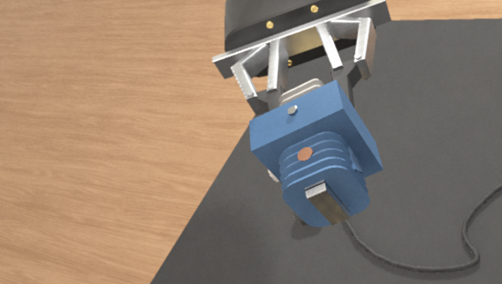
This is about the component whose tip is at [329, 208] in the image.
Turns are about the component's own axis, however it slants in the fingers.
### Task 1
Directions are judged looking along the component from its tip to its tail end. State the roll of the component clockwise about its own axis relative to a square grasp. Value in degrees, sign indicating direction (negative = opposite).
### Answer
-7
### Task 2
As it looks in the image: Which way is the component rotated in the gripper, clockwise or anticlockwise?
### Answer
Anticlockwise
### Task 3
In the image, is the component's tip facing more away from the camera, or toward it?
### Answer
Toward
